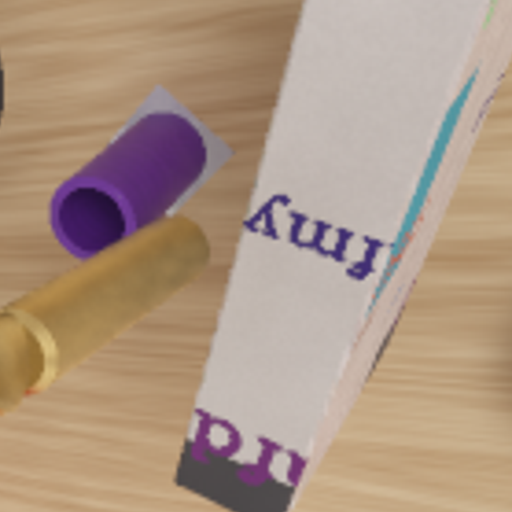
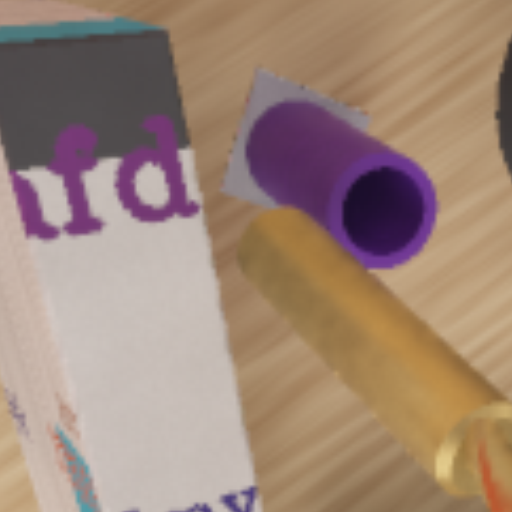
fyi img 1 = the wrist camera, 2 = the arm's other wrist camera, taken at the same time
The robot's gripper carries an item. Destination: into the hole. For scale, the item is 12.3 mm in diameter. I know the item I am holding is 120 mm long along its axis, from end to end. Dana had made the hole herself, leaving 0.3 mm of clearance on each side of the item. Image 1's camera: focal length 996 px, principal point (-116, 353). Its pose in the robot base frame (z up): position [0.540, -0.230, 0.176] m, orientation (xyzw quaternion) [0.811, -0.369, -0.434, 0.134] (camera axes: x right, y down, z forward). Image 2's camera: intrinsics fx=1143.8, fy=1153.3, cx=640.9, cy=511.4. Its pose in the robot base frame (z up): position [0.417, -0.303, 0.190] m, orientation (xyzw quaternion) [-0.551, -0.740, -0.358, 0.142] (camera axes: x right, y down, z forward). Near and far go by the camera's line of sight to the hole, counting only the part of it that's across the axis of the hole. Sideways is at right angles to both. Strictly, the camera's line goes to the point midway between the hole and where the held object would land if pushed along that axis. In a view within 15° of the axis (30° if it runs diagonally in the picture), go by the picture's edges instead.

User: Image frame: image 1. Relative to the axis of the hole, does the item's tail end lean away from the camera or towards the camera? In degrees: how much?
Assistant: 6° towards

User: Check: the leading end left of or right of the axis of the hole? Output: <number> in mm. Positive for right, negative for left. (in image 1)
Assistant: +14.0

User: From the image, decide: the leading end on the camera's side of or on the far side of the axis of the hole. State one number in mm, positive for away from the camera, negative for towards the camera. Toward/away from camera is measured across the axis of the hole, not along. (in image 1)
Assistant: -9.2

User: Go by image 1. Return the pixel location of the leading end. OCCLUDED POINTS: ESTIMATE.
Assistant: (177, 248)

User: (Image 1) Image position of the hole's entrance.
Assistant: (91, 220)

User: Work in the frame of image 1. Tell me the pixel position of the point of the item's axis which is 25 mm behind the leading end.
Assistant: (110, 291)

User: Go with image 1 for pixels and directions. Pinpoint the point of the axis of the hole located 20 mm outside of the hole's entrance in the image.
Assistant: (39, 269)

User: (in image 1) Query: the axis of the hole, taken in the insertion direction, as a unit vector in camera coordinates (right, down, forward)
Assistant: [0.57, -0.49, 0.66]

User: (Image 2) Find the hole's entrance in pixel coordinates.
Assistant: (384, 212)

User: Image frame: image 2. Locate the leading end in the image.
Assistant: (277, 246)

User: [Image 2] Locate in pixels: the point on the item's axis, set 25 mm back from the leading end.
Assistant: (364, 333)

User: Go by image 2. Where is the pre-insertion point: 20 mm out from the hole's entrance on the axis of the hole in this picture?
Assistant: (446, 254)

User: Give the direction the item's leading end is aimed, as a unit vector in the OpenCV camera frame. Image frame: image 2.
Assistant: [-0.61, -0.56, 0.56]

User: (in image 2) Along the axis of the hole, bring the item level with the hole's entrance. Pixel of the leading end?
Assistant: (272, 242)

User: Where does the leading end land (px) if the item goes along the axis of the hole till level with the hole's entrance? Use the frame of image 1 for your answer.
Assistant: (181, 243)

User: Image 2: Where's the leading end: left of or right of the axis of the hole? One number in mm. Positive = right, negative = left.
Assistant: -16.7

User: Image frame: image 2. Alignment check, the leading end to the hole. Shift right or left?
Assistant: Right
